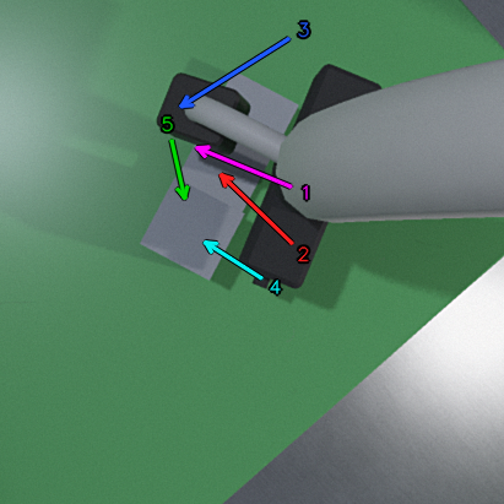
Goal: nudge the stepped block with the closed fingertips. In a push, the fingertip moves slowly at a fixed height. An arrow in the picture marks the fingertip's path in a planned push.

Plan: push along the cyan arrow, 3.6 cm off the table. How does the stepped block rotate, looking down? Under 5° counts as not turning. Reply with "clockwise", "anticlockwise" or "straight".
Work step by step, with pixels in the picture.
The push goes from (261, 278) to (205, 242).
In the picture, it goes mostly left.
The center of mass is at (206, 200).
The push's line passes below the center of mass.
Pushing left, below the center of mass, turns it clockwise.
Answer: clockwise
